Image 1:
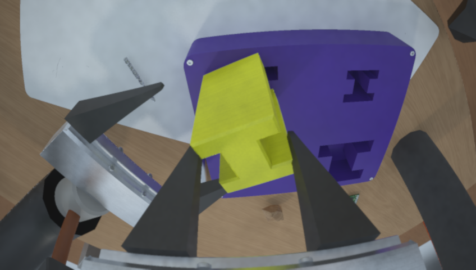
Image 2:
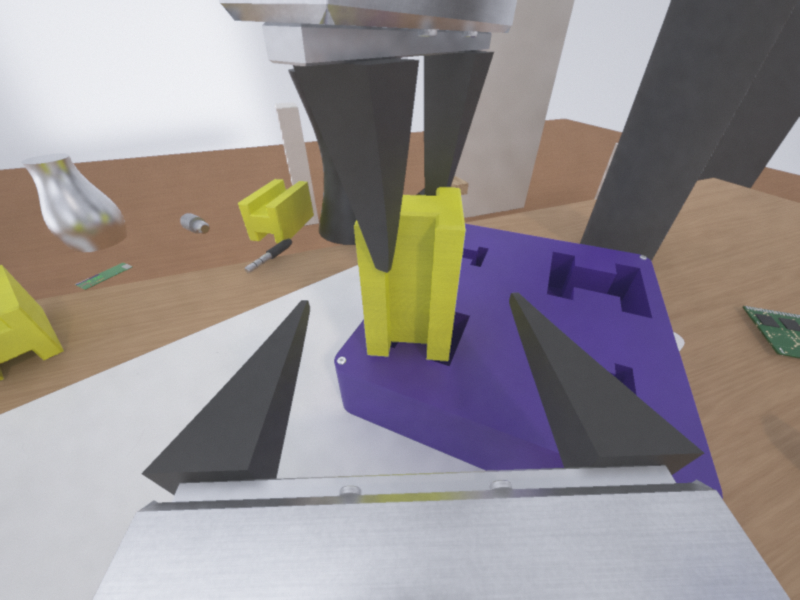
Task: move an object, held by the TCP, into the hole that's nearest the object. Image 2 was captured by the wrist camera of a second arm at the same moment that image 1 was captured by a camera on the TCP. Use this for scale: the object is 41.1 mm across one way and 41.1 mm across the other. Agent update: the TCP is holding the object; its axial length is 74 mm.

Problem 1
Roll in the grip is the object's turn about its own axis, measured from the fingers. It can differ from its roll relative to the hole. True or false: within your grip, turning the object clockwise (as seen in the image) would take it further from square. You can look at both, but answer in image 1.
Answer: False
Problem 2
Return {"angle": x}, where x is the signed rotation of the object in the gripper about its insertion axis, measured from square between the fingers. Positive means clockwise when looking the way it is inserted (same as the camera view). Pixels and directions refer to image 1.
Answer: {"angle": -22.3}
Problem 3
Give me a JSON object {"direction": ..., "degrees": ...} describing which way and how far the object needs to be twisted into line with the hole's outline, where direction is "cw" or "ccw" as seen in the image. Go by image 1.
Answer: {"direction": "cw", "degrees": 18.2}
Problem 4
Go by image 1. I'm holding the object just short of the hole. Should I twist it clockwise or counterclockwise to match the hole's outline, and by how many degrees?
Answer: Clockwise, 18.2 degrees.
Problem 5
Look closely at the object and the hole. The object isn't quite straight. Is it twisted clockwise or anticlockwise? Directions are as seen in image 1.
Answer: anticlockwise
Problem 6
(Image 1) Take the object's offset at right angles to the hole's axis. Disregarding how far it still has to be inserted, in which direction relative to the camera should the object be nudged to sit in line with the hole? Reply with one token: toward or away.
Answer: away
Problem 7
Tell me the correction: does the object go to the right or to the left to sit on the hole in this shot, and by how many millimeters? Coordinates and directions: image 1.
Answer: To the right, 5.8 millimeters
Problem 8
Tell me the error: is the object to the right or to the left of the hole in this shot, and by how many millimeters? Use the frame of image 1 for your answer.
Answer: To the left, 5.8 millimeters
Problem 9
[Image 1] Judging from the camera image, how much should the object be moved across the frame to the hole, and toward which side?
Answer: 5.8 mm toward the right
